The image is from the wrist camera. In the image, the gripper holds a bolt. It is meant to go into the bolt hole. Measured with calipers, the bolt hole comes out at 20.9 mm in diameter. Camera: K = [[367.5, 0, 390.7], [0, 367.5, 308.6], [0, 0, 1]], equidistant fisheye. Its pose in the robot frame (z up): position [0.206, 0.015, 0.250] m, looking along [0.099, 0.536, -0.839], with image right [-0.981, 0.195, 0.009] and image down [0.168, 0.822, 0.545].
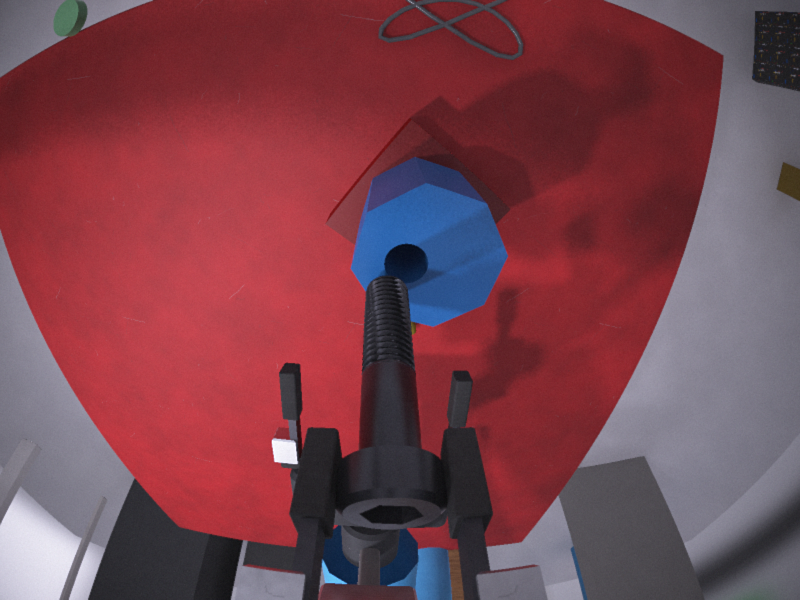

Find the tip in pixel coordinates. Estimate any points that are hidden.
x=386, y=291

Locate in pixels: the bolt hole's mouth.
x=406, y=264

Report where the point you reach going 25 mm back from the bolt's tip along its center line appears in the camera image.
x=387, y=327

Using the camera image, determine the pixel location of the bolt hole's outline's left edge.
x=384, y=265

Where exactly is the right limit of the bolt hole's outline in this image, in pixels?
x=428, y=263

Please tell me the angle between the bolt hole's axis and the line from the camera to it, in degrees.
26°

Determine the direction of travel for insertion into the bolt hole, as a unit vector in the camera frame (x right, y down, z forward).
[-0.01, -0.54, 0.84]

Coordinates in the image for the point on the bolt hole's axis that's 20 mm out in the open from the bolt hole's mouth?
x=408, y=284

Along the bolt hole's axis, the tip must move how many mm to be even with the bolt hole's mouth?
8.6 mm

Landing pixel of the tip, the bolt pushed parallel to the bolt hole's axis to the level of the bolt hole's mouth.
x=386, y=282

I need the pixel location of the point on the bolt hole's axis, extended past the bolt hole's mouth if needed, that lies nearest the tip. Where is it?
x=407, y=272

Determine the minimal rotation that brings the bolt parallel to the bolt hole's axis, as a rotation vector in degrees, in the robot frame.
[5, 0, 0]

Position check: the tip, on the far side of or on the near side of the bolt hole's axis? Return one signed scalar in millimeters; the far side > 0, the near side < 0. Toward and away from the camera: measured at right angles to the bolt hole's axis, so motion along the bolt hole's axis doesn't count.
9.8

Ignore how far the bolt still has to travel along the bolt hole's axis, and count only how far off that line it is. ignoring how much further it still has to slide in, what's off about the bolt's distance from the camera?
it's too far

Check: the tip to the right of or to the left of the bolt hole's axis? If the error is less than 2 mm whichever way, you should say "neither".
Left

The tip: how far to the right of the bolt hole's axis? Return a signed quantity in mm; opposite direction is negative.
-9.7

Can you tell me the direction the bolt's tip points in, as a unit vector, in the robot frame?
[-0.01, -0.09, -1.00]

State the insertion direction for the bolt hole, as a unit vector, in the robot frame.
[0.00, 0.00, -1.00]

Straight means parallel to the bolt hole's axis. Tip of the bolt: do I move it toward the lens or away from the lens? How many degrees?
Away from the lens, 5°

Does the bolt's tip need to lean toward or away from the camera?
It needs to lean away from the camera.

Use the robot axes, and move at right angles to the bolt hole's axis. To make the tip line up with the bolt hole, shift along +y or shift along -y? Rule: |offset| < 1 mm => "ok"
-y
